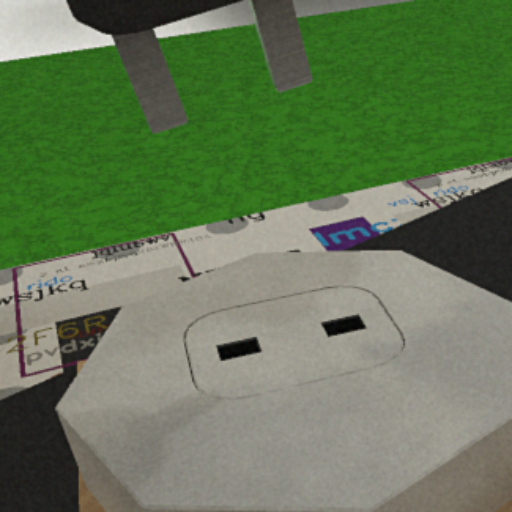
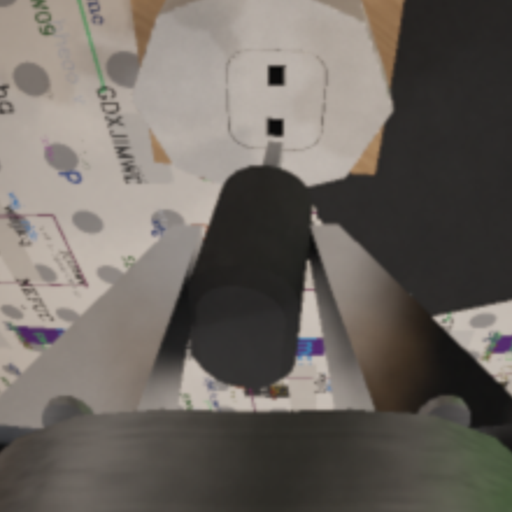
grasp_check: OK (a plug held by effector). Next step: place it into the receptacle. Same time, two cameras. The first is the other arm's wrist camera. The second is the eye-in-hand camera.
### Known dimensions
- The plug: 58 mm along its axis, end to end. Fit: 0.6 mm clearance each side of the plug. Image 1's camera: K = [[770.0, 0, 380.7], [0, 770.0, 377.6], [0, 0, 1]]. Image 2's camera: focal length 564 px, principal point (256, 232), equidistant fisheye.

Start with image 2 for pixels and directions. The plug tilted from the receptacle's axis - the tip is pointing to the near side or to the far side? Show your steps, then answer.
Tip at (274, 184)
50 mm back along its center line: (246, 313)
If it were straight, that would be at (261, 337)
The difference has a component of 20.0 px to the near side
At about 2.49 px/mm, that's 20.0 / 2.49 = 8.0 mm
Its rear end leans asin(8.0 / 50) = 9° that way, so its tip points to the far side
Final answer: Far side

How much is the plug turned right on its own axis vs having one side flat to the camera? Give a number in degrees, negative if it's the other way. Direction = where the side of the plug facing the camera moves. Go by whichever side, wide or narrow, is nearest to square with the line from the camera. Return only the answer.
-8

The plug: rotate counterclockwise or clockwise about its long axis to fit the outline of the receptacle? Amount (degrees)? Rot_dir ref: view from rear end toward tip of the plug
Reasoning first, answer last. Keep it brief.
Across its tip, its midline runs from (267, 184) to (281, 185)
Matched to the receptacle, that would run from (267, 184) to (281, 185)
So it's rolled about 0°
Final answer: 0°

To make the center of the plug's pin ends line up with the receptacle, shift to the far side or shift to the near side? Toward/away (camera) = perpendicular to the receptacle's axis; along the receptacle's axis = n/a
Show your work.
Image 2: tip at (274, 184), receptacle at (275, 102)
Image 1: tip at (232, 104), receptacle at (292, 336)
Let g be the gap along the axis, d the offset away from image 2's camera, and s the offset to the right in image 2
s ≈ 1.8 mm
In image 2 it looks 23.0 mm out along the axis: 0.56 g + 0.83 d - 0.01 s = 23.0
In image 1 it looks 40.3 mm out along the axis: 0.84 g + 0.05 d + 0.53 s = 40.3
Solving: g = 47.1 mm, d = -4.0 mm
Final answer: Far side

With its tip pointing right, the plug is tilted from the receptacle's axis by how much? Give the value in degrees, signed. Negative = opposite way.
+4

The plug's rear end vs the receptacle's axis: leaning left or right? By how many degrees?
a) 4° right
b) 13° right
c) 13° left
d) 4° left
d
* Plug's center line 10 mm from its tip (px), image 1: (212, 45)
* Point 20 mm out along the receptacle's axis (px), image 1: (278, 248)
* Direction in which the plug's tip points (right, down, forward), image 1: [0.19, 0.72, 0.67]
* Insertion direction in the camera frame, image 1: [0.06, 0.81, 0.59]
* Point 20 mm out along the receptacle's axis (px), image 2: (272, 137)
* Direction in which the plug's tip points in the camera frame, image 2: [0.14, -0.61, 0.78]
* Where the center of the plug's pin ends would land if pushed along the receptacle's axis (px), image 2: (281, 93)
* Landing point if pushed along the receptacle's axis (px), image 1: (271, 336)

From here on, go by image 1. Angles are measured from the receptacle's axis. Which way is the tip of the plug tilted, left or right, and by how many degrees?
Right, 9 degrees

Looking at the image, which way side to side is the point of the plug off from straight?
Right

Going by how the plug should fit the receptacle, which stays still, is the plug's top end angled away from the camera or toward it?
The top end is angled 5 degrees toward the camera.
